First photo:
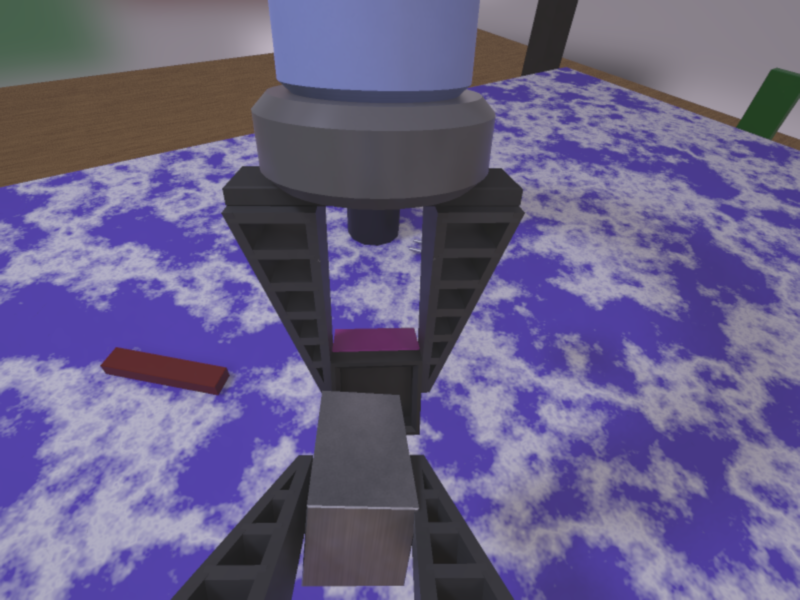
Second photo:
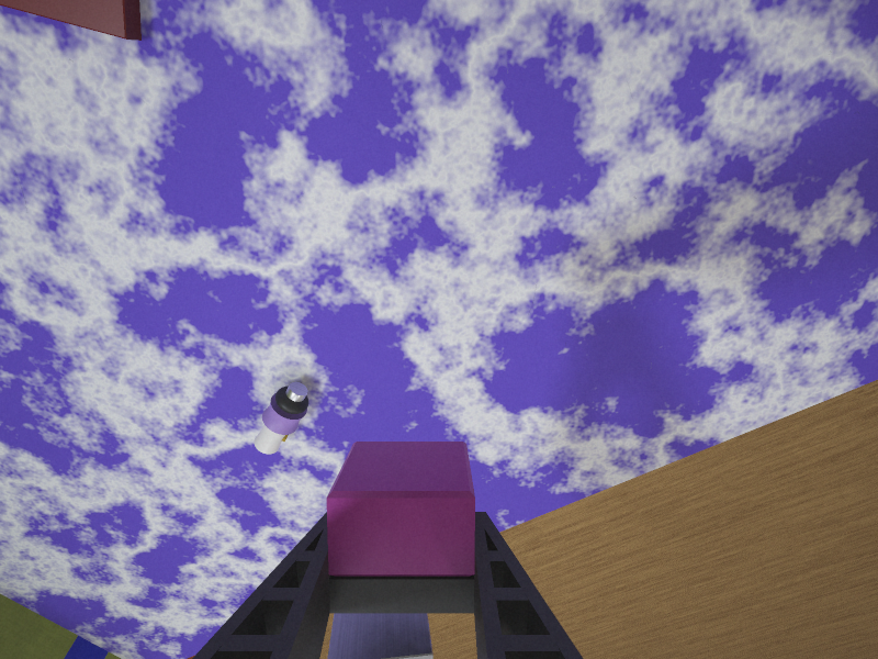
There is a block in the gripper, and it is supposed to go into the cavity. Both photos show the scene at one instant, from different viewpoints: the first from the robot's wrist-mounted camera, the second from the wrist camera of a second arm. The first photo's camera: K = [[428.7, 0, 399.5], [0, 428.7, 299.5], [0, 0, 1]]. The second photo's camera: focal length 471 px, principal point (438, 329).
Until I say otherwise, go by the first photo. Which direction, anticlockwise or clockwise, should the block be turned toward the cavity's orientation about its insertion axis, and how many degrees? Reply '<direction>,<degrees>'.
anticlockwise,7
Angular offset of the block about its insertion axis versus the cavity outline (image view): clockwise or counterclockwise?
clockwise
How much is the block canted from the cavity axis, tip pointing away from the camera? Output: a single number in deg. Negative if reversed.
+1
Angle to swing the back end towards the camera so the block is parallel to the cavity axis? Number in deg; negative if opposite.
-1
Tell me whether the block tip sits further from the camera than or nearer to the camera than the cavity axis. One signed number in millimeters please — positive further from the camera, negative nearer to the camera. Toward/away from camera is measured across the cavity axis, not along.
-1.1
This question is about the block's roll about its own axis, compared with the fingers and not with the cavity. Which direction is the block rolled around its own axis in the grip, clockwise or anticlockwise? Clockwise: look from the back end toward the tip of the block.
clockwise
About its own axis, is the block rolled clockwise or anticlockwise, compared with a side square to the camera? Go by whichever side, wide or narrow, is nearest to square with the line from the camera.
clockwise
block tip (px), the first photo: (357, 424)
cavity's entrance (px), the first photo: (377, 400)
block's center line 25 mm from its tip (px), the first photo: (357, 474)
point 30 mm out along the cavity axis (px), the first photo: (379, 453)
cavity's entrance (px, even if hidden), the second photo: (406, 568)
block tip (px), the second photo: (380, 621)
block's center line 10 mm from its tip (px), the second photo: (381, 654)
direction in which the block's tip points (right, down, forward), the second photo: [-0.02, -0.99, -0.10]
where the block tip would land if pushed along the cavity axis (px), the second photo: (379, 570)
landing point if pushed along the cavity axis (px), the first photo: (358, 399)
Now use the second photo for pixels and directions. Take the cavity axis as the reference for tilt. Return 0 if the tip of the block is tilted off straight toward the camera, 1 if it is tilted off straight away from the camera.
1
